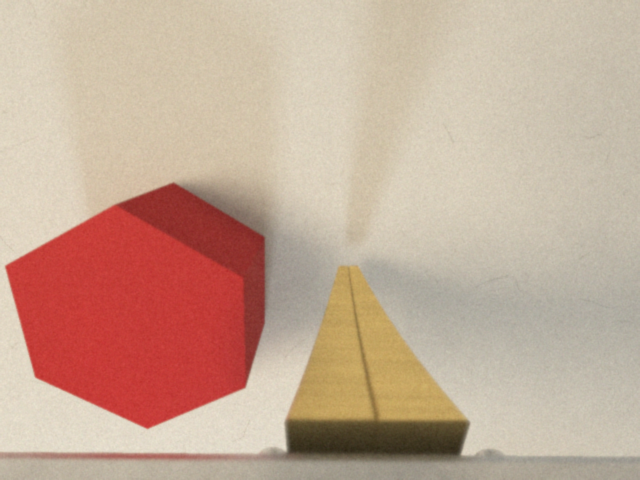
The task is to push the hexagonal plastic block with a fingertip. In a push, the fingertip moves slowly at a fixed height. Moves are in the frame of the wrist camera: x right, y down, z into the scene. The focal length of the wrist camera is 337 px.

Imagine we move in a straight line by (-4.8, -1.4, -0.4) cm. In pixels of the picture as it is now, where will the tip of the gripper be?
(216, 243)

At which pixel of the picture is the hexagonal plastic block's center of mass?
(161, 300)

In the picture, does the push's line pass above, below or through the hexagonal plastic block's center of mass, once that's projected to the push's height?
Above it

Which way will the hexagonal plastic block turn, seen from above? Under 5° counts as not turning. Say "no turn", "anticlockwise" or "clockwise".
anticlockwise
